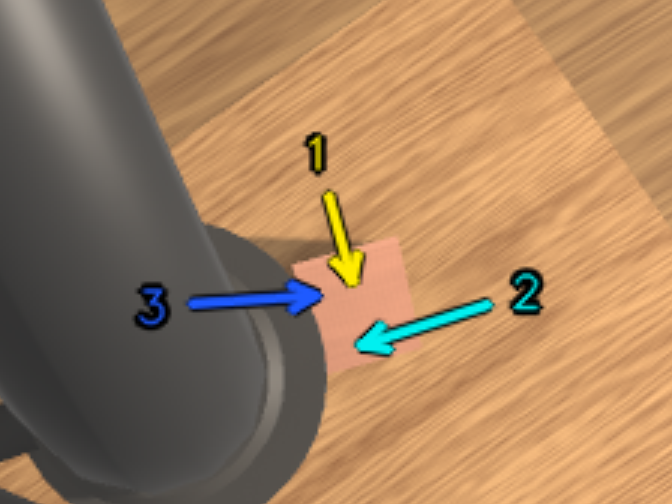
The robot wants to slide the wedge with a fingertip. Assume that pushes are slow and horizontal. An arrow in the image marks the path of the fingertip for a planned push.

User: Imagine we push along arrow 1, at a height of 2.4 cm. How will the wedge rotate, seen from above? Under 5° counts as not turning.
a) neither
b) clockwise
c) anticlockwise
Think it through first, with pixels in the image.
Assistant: The push goes from [328, 195] to [352, 281].
In the image, it goes mostly down.
The center of mass is at [354, 292].
The push's line passes through the center of mass.
Pushing down, through the center of mass, slides it with almost no turn.
Answer: a
